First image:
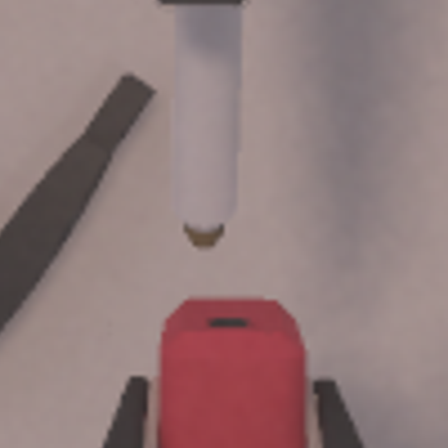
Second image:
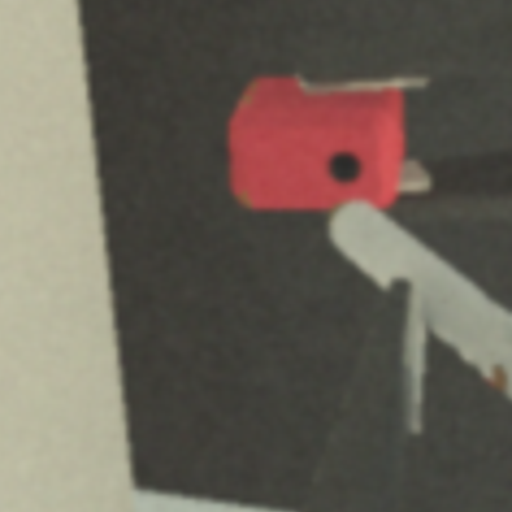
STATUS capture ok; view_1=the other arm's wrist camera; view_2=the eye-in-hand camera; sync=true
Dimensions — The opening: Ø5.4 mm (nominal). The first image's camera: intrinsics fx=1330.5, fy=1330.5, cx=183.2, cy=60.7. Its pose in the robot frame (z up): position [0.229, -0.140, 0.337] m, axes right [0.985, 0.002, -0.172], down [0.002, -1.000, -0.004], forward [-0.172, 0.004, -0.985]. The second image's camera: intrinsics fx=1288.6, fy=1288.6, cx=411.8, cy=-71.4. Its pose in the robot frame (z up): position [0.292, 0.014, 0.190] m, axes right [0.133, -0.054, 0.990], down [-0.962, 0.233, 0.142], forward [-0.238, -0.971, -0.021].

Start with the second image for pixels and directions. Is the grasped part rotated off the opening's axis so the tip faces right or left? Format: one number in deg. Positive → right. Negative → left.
-31

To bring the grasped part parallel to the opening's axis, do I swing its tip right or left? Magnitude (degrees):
31° right

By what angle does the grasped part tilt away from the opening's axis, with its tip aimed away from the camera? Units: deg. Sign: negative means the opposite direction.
10
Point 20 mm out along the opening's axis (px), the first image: (228,153)
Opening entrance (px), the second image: (344,167)
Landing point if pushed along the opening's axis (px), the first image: (204,322)
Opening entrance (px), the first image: (228,322)
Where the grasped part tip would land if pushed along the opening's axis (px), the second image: (344,185)
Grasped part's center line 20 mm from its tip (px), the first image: (206,101)
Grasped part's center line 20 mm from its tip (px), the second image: (403,266)

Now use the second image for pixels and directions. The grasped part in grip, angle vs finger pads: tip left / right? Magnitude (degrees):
32° left
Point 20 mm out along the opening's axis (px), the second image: (330,227)
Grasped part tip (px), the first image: (204,241)
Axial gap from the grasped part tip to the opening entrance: 9.5 mm
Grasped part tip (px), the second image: (338,212)

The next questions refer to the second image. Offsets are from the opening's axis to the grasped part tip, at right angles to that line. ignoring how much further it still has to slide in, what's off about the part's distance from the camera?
it's too far

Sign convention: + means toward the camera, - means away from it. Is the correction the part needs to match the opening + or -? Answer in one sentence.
The correction is +.
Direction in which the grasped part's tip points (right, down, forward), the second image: [-0.49, -0.18, 0.85]
